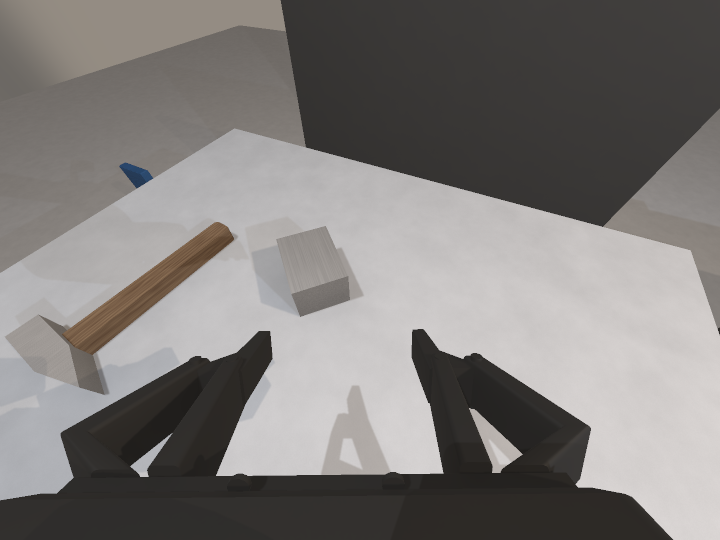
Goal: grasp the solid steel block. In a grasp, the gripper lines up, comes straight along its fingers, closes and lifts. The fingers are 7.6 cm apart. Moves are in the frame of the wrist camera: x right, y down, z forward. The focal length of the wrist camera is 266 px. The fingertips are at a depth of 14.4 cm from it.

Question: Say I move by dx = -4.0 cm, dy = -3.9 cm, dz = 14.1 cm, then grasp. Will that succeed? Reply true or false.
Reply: false

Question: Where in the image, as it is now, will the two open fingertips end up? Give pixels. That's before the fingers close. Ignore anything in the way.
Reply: [277, 271] and [348, 271]
